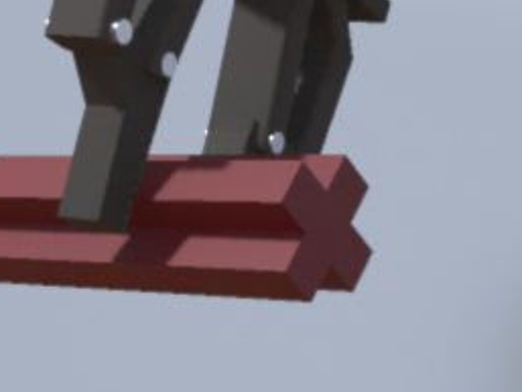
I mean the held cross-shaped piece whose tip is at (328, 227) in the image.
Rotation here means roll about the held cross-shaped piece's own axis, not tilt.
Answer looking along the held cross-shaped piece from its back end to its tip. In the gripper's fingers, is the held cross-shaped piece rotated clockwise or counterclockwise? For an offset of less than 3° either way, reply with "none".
Counterclockwise
